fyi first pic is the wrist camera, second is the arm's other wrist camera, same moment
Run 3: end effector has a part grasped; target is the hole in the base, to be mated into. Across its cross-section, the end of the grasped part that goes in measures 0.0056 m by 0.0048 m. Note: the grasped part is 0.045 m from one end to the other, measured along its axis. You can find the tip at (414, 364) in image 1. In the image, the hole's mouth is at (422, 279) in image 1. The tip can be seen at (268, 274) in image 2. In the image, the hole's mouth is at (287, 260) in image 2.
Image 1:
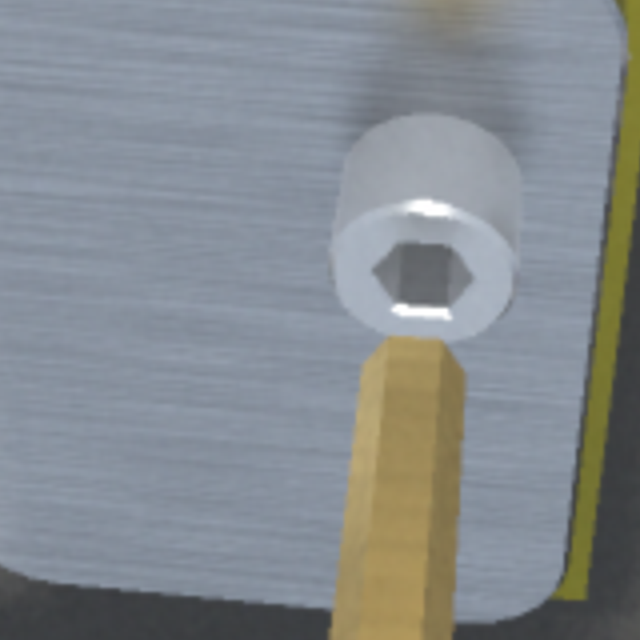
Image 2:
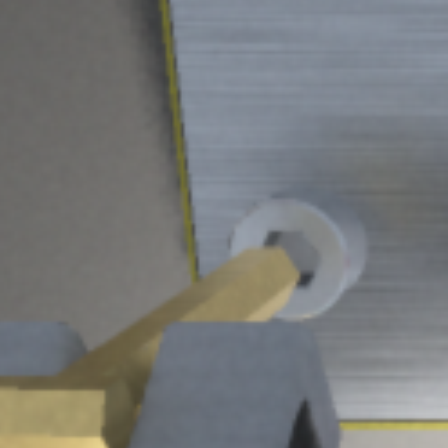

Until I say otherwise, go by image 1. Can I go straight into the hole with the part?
Yes. It's lined up and straight, so push it straight in.
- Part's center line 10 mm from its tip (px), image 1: (400, 529)
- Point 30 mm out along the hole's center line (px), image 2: (175, 346)
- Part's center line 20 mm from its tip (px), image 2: (192, 332)
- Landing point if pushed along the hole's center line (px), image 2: (287, 260)
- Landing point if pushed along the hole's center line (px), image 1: (422, 279)
